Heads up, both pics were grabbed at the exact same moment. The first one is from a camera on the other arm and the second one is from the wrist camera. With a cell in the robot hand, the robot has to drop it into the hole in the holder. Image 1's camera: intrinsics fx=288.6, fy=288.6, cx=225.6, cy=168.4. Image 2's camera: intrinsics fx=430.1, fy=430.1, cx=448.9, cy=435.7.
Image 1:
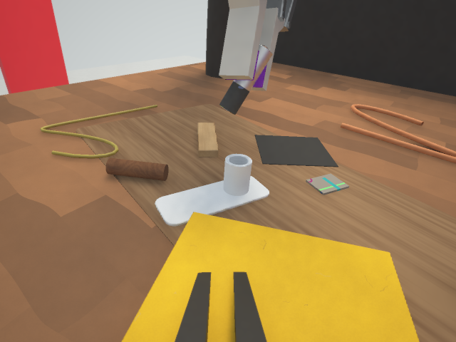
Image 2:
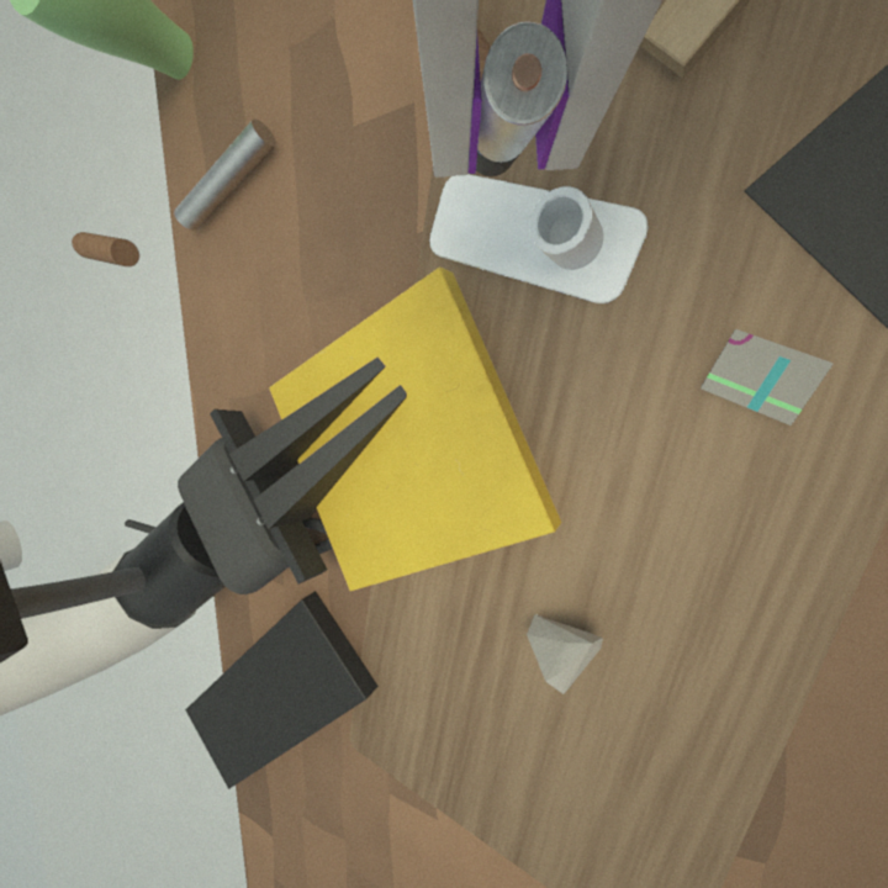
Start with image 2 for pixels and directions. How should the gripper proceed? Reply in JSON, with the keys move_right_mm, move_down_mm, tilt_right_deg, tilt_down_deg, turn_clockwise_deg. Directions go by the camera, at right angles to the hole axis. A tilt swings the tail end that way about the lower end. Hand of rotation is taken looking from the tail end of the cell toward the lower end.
{"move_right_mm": 9.0, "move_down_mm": 8.2, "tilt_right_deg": -28, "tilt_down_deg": -13, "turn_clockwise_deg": 0}
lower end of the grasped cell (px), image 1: (227, 109)
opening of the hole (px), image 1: (238, 159)
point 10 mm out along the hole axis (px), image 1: (239, 148)
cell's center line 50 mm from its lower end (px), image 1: (264, 48)
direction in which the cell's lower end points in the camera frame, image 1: [-0.53, 0.82, 0.23]
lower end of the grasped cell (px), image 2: (491, 147)
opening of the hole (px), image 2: (559, 220)
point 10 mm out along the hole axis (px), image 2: (552, 211)
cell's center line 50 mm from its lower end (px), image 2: (525, 74)
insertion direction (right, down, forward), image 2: [0.46, -0.13, 0.88]
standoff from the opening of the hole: 42.6 mm
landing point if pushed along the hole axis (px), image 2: (535, 200)
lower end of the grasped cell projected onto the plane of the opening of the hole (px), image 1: (224, 159)
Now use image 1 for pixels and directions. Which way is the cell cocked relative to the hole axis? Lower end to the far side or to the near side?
near side
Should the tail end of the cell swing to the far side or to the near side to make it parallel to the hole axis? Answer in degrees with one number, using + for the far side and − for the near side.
-16
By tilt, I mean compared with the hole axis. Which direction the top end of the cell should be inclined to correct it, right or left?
It should be inclined to the left.
